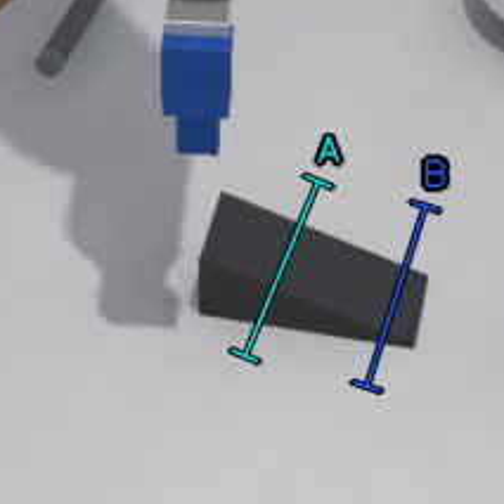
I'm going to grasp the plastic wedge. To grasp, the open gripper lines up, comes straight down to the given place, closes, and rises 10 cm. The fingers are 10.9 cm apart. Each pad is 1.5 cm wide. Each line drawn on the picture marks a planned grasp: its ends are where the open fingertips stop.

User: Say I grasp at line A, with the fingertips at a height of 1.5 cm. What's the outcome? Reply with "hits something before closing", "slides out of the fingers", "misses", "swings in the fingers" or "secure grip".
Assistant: secure grip
